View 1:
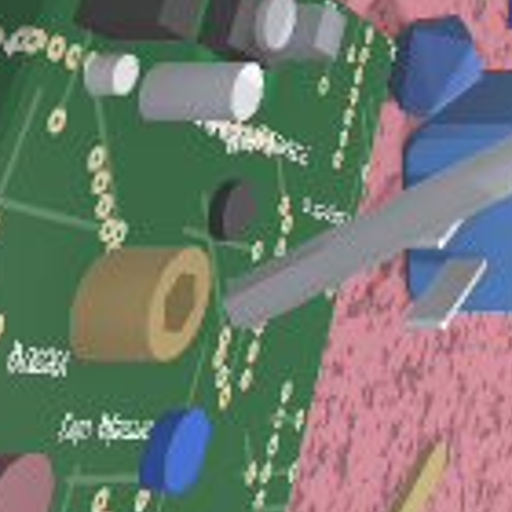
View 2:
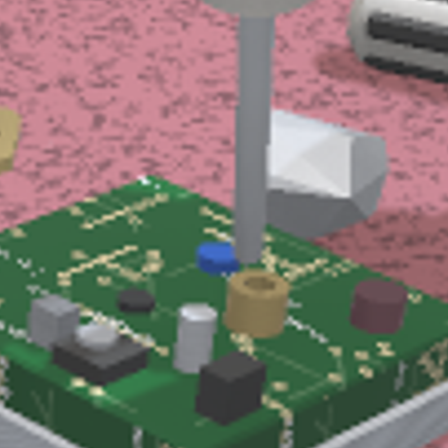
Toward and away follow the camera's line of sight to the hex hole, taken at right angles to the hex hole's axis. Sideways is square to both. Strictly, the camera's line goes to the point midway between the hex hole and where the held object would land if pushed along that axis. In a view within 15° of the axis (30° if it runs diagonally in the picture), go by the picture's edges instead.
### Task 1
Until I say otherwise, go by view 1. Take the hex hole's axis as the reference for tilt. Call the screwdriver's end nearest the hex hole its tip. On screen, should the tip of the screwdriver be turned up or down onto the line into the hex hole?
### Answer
up
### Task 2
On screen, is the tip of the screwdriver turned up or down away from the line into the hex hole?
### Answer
down
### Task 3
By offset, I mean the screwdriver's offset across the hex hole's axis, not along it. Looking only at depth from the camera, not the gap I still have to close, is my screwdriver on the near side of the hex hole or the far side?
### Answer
It's on the far side.
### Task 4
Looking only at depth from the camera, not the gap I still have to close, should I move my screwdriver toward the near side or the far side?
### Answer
Toward the near side.
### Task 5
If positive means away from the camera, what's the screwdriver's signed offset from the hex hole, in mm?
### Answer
+3 mm
